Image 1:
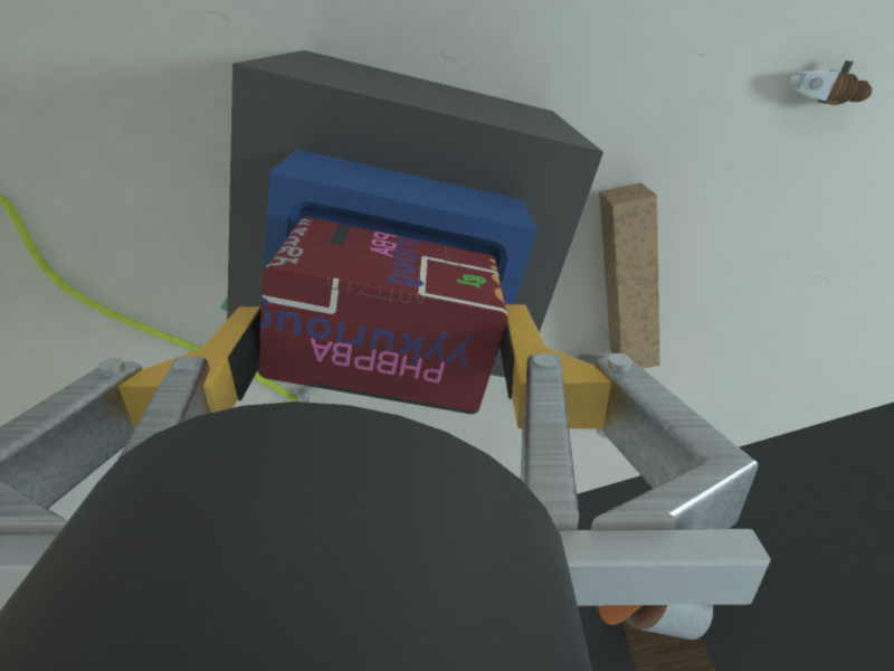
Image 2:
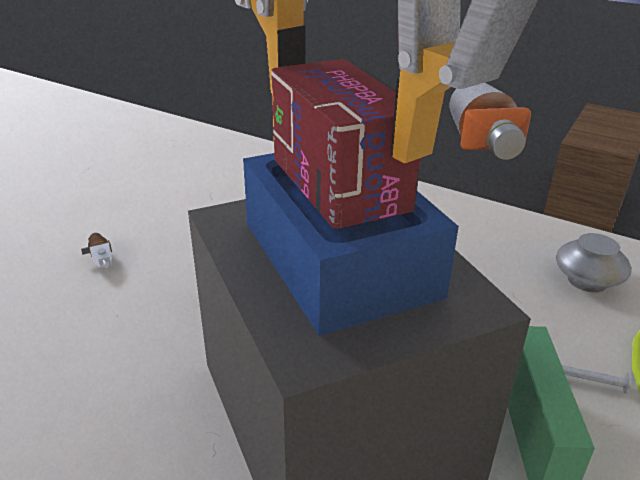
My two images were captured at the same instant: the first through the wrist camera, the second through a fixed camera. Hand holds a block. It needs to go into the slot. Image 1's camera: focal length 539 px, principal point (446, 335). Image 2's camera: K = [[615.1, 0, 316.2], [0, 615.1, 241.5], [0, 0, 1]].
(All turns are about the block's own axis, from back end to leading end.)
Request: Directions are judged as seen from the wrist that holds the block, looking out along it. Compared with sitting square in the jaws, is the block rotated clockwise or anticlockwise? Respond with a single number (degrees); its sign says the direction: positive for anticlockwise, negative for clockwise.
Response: -13
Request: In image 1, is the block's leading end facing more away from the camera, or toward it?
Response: away
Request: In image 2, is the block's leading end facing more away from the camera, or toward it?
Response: away
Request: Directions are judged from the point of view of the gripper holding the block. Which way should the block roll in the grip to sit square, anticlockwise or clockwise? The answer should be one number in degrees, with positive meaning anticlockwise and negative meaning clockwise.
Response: 13
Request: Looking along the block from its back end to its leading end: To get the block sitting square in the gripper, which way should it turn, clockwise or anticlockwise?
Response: anticlockwise
